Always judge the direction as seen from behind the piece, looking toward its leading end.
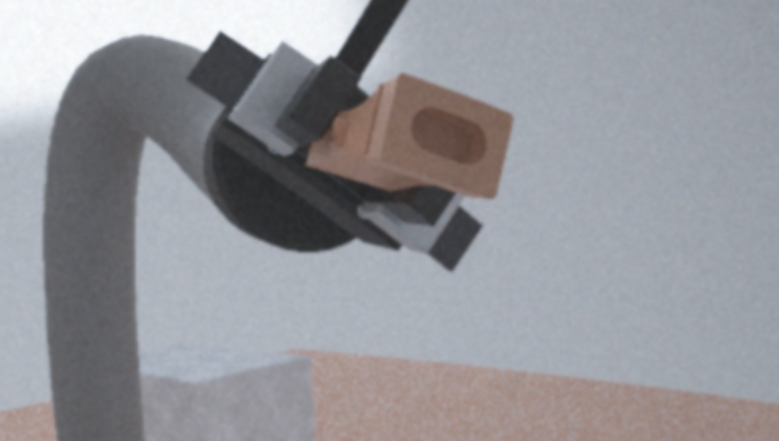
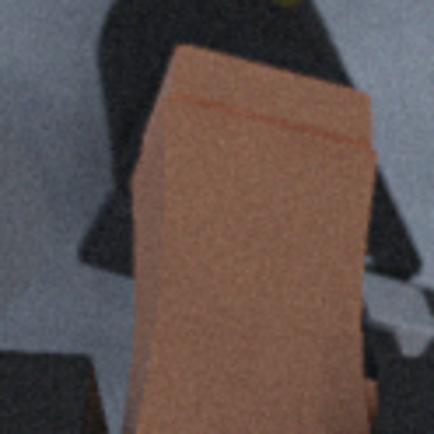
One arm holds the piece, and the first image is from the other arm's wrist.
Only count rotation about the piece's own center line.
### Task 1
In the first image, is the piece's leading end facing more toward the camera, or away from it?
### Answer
toward
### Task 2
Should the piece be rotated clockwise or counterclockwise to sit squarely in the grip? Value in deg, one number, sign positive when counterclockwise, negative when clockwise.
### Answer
+20
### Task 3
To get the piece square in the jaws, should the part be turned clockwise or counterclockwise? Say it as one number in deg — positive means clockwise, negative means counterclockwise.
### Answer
-20
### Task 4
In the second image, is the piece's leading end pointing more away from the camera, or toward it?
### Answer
away
